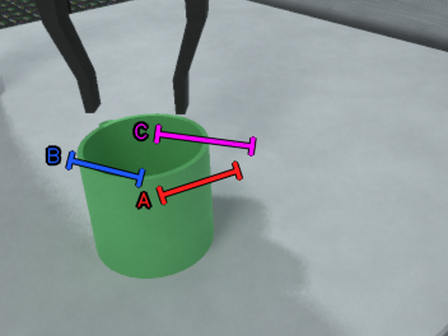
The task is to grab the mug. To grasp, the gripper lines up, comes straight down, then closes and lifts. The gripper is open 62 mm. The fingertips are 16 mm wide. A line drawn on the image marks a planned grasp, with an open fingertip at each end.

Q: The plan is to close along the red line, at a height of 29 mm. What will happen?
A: It's held firmly, and lifts cleanly.
